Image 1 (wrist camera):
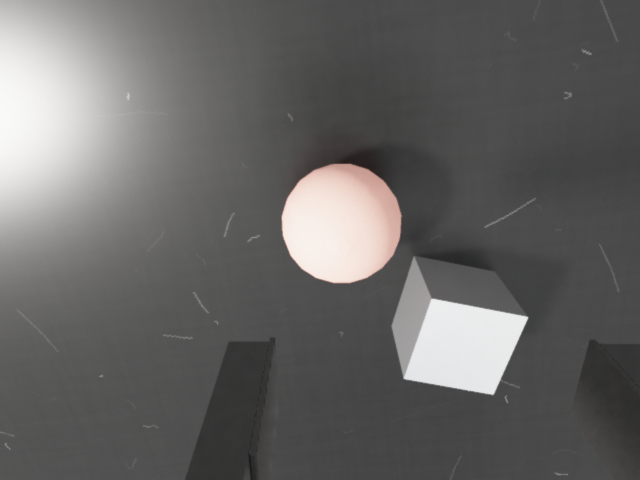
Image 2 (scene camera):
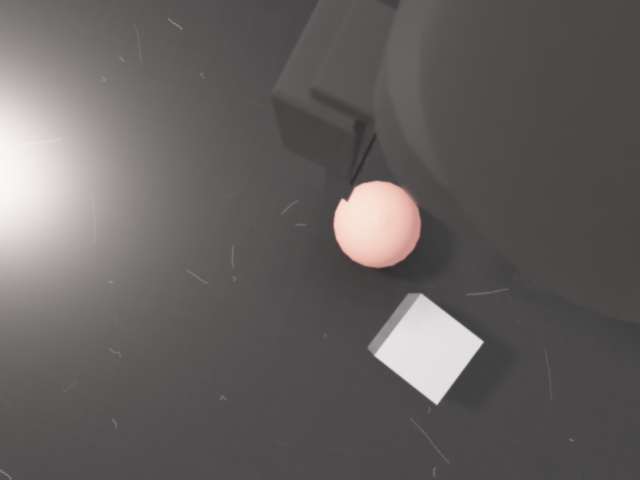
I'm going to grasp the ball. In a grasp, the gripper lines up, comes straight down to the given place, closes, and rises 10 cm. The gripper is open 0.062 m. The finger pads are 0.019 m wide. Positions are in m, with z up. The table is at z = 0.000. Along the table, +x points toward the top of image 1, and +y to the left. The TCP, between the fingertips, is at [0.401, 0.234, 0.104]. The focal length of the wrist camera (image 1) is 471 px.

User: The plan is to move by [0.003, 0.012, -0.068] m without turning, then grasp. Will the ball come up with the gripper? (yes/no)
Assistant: no

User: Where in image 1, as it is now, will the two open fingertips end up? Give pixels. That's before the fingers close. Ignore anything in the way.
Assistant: [260, 234] and [445, 234]

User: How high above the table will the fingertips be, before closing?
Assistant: 0.036 m
